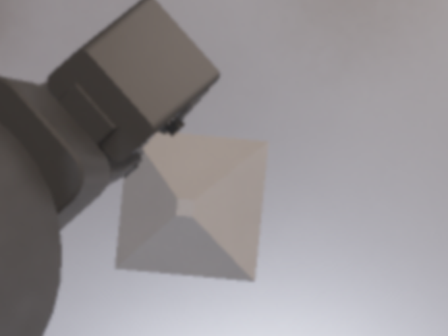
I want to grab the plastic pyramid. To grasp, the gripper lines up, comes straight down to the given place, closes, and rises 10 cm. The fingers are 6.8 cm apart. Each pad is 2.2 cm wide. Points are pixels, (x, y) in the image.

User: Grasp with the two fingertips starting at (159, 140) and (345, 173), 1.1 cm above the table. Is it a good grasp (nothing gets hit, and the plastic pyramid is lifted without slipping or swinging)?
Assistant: No
